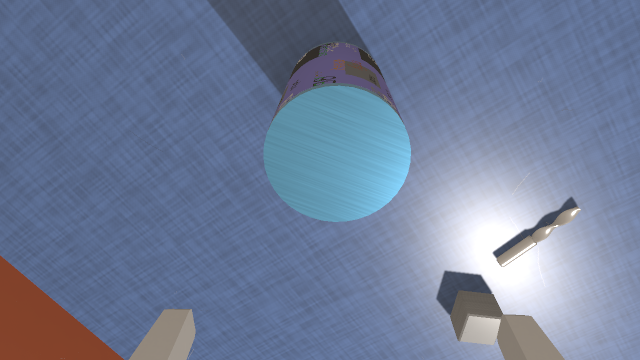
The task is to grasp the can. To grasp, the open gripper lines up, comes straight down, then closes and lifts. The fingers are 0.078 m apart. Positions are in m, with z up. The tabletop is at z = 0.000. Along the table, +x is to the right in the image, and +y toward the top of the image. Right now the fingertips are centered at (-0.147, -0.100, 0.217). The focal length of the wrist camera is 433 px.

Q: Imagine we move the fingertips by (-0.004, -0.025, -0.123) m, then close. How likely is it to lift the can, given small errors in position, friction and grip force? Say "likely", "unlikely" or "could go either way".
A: unlikely
